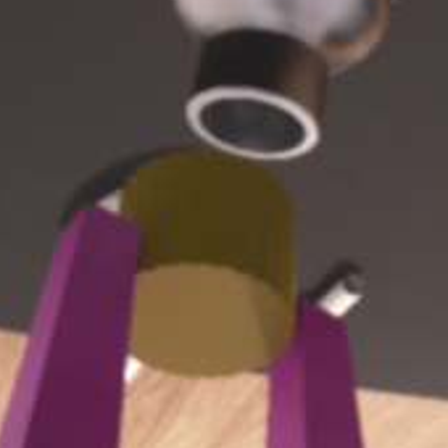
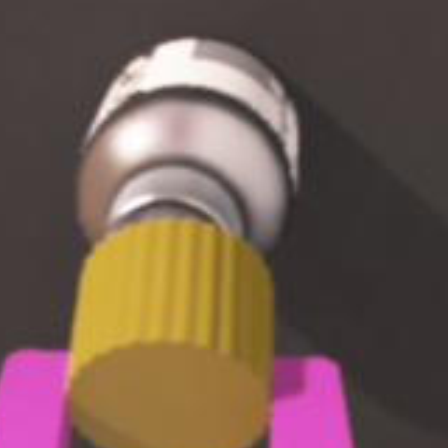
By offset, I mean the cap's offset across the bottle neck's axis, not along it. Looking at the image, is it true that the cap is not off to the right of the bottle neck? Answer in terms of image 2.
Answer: No
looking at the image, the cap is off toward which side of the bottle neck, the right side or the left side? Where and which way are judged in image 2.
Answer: the right side
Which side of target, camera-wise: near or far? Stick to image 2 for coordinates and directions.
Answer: Near.
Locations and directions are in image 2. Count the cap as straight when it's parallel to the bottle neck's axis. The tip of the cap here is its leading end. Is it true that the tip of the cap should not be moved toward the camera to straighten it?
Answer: Yes
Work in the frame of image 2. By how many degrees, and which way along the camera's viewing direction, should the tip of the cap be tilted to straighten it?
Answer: 18° away from the camera
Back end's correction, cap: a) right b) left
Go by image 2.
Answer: b
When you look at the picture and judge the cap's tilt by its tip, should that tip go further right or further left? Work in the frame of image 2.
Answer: The tip should go further right.
